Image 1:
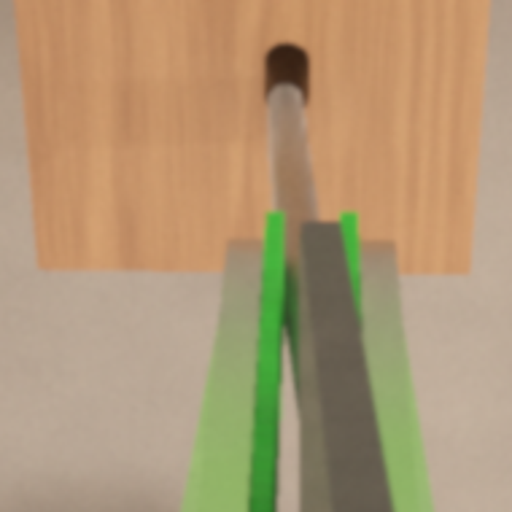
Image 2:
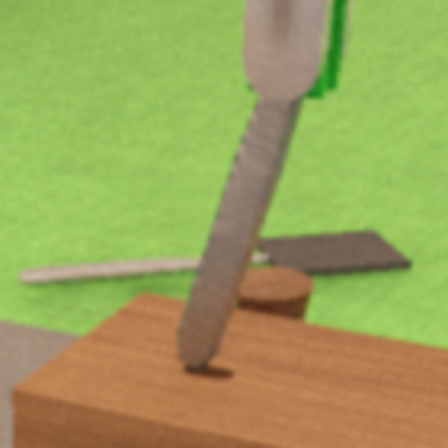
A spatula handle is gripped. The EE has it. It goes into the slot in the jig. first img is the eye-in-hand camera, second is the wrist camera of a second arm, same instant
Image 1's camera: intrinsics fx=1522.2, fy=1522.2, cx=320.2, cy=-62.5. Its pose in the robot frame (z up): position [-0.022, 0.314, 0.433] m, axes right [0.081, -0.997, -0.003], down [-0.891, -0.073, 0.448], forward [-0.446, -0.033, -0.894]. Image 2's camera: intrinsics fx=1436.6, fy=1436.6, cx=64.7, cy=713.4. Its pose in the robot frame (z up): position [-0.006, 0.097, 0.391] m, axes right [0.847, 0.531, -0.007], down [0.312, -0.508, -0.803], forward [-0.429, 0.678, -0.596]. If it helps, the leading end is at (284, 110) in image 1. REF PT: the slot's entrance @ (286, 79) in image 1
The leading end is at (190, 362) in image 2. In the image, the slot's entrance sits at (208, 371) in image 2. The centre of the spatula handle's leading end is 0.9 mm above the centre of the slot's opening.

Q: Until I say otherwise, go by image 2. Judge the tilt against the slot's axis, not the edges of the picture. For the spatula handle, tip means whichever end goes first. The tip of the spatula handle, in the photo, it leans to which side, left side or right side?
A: left
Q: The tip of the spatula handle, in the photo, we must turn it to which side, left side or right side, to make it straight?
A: right
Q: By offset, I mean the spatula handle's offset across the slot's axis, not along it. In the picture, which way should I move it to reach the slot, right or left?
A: right
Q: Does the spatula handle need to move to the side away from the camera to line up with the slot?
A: No
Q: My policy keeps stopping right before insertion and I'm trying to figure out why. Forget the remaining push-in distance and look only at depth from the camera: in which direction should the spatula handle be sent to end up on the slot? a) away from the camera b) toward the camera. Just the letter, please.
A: b
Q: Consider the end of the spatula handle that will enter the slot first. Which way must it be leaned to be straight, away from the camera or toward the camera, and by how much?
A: Toward the camera, 9°
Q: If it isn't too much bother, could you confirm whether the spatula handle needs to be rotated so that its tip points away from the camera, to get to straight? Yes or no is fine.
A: No
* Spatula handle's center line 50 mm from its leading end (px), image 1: (302, 288)
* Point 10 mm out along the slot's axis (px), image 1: (284, 129)
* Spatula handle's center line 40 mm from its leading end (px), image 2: (264, 147)
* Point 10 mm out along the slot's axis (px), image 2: (211, 316)
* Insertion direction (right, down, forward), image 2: [0.01, 0.80, 0.60]
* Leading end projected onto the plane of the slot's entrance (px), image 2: (190, 367)
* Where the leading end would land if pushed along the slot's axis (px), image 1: (284, 106)
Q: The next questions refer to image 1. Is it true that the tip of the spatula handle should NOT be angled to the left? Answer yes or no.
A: yes
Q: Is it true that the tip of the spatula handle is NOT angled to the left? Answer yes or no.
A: no
